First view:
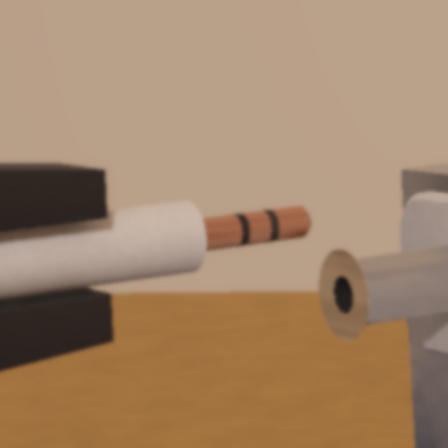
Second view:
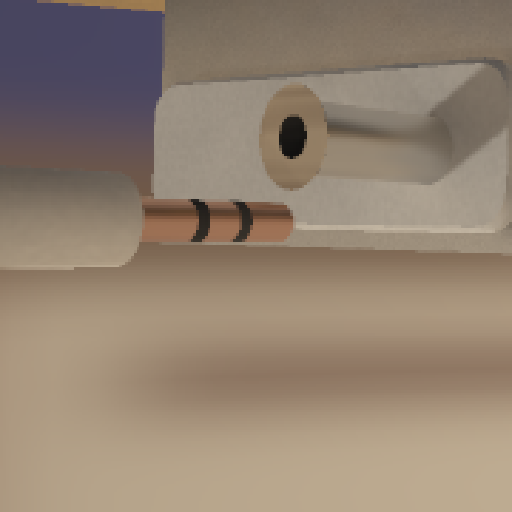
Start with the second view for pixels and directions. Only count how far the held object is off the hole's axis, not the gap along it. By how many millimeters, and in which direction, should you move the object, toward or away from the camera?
3.4 mm away from the camera
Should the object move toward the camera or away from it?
away
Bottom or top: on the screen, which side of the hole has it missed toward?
bottom
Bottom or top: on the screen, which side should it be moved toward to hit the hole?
top
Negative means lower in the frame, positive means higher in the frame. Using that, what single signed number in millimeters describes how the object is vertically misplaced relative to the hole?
-7.9 mm
